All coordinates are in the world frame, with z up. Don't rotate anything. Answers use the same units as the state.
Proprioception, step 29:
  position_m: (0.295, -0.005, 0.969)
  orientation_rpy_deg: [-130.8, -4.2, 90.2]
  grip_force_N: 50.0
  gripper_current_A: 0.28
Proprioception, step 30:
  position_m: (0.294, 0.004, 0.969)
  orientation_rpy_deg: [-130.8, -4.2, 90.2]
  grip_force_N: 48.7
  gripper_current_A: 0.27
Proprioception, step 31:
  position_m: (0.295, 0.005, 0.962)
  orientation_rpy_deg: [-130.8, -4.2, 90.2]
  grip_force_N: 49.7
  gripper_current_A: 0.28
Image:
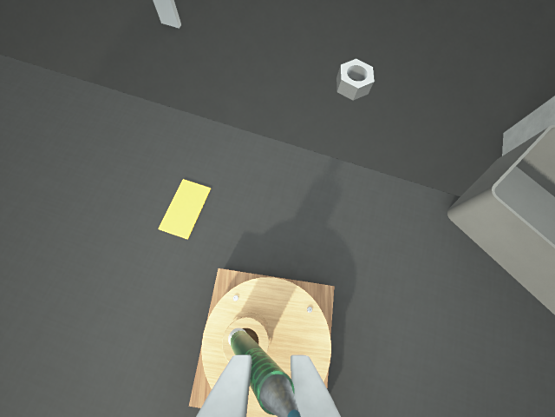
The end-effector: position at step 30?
(0.294, 0.004, 0.969)
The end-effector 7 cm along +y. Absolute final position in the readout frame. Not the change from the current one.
(0.295, 0.075, 0.962)
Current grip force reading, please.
49.7 N
